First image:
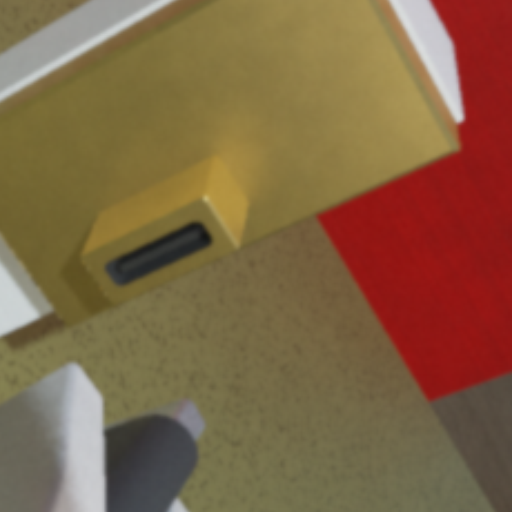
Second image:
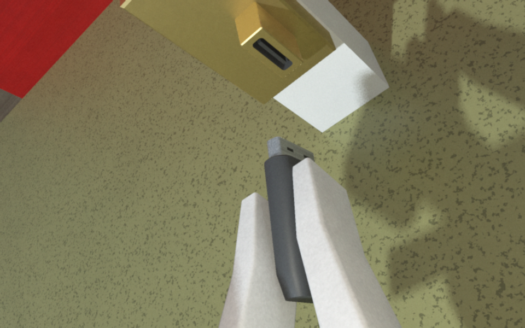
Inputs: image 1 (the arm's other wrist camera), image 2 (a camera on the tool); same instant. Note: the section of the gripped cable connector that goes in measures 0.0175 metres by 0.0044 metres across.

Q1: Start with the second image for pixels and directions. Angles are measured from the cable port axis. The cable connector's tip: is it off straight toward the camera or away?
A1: Toward, by 12°.
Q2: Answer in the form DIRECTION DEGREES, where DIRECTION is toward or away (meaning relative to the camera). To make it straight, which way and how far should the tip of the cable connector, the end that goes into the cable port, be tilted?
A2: away 12
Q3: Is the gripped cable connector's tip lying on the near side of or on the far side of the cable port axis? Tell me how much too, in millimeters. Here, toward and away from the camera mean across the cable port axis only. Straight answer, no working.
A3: Near side, 5 mm
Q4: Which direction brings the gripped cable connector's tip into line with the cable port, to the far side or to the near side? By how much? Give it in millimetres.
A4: Far side, 5 mm
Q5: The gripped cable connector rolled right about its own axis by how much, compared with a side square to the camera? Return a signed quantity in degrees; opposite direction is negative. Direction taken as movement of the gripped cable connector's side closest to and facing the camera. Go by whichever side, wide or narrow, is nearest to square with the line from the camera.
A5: -34
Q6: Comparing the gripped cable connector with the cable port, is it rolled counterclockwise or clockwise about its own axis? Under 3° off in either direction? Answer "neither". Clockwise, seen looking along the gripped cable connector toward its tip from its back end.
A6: neither
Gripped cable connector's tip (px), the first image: (138, 431)
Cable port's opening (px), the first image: (157, 254)
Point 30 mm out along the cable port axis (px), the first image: (121, 368)
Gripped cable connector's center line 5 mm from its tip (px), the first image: (122, 454)
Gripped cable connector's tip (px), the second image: (290, 147)
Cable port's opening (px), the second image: (273, 54)
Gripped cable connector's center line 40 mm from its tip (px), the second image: (310, 290)
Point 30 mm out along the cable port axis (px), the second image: (290, 116)
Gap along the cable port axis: 46 mm
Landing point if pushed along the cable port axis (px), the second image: (263, 45)
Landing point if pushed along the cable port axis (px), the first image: (190, 242)
